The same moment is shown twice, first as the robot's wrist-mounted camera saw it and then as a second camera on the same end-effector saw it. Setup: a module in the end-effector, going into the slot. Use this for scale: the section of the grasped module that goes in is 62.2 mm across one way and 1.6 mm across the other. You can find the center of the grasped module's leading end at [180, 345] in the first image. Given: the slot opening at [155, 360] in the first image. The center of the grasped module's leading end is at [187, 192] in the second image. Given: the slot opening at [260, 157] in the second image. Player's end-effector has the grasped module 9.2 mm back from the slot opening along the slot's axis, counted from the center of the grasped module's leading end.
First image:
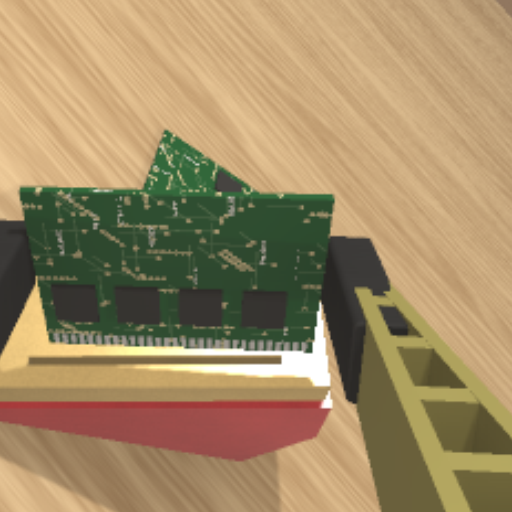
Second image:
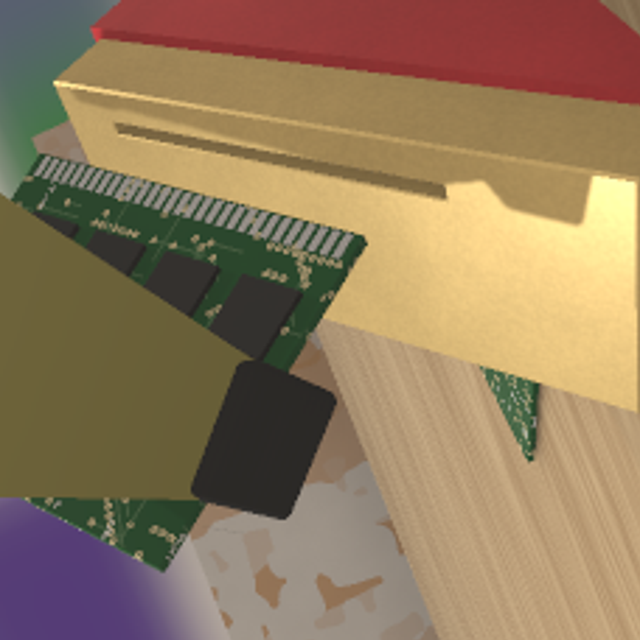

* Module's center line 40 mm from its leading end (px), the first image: [176, 226]
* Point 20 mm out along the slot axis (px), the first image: [152, 329]
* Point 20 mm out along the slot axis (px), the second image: [167, 247]
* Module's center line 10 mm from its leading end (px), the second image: [150, 252]
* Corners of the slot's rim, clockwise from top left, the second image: [115, 123], [438, 185], [441, 199], [120, 135]
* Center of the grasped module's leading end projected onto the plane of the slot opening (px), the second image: [229, 152]
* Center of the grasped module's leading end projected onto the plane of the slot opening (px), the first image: [180, 359]

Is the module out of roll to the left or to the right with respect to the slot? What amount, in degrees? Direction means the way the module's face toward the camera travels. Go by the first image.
Left, 3°

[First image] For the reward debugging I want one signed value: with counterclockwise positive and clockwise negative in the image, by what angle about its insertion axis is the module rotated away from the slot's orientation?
-3°

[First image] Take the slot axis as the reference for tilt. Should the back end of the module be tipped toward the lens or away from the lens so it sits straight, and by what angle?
Toward the lens, 15°
